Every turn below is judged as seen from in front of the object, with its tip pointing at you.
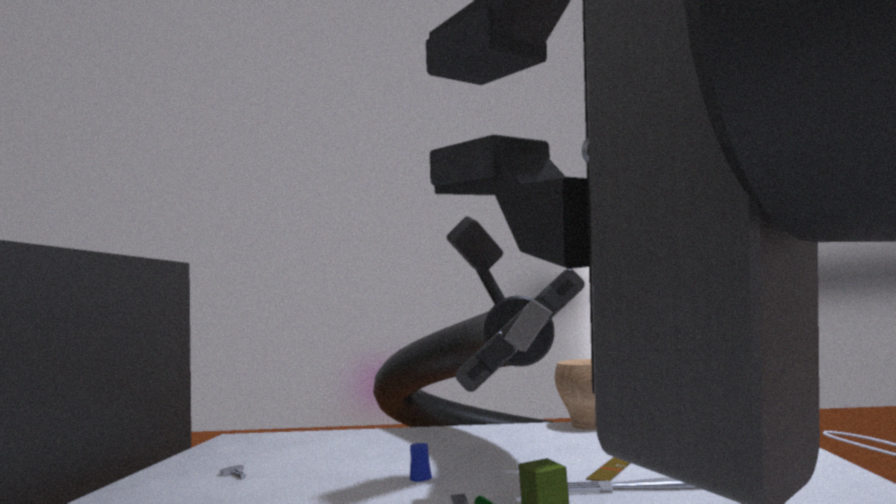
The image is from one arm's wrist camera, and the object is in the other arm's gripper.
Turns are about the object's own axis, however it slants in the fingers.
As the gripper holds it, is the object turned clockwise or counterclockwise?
counterclockwise

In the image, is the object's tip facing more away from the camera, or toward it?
toward
